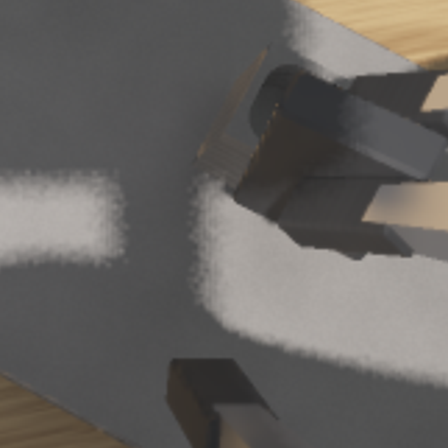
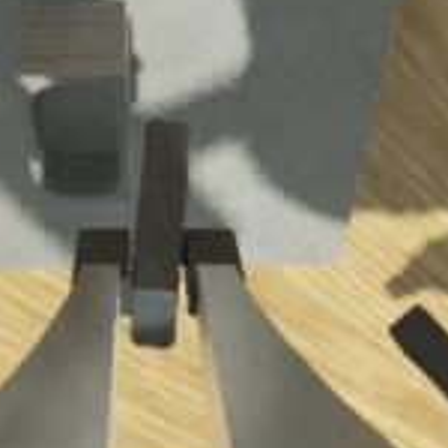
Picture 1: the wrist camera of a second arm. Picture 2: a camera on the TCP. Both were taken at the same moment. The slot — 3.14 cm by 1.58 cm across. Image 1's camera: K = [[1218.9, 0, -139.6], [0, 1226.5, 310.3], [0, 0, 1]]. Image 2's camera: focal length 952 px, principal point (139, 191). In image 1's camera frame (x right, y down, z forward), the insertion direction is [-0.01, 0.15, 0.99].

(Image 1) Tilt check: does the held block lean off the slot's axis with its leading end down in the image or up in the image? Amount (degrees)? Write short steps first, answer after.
Leading end at (303, 213)
30 mm back along its center line: (354, 136)
If it were straight, that would be at (378, 168)
The difference has a component of 32.9 px up in the image
At about 6.58 px/mm, that's 32.9 / 6.58 = 5.0 mm
Its back end leans asin(5.0 / 30) = 10° that way, so its leading end points down in the image
Answer: down, 10°
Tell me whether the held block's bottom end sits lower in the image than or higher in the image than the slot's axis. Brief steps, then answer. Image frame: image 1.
Leading end at (303, 213), slot at (338, 133)
Gap along the axis ≈ 3.5 mm
Pushed straight in, it lands at (296, 218)
Its miss has a component of 85.3 px down in the image
Scale that way ≈ 5.56 px/mm
Offset = 85.3 / 5.56 = 15.3 mm
Answer: lower
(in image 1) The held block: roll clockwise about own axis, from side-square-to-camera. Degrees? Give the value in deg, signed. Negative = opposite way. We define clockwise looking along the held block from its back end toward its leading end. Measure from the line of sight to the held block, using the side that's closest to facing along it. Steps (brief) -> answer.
Across its leading end, its midline runs from (243, 185) to (365, 243)
Square to the camera, that would run from (246, 180) to (362, 247)
So it's rolled about 5° counterclockwise
Answer: -5
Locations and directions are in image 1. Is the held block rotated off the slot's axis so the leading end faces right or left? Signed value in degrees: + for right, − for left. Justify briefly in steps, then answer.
Leading end at (303, 213)
30 mm back along its center line: (354, 136)
If it were straight, that would be at (378, 168)
The difference has a component of 20.2 px left
At about 6.69 px/mm, that's 20.2 / 6.69 = 3.0 mm
Its back end leans asin(3.0 / 30) = 6° that way, so its leading end points right
Answer: 6
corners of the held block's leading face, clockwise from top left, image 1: (252, 169), (373, 227), (356, 259), (235, 200)
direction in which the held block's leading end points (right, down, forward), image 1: [0.09, 0.31, 0.95]
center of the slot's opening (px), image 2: (77, 144)
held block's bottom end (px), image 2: (168, 155)
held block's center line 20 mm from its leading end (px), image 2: (159, 249)
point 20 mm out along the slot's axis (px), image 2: (73, 225)
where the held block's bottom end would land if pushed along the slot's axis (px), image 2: (167, 141)
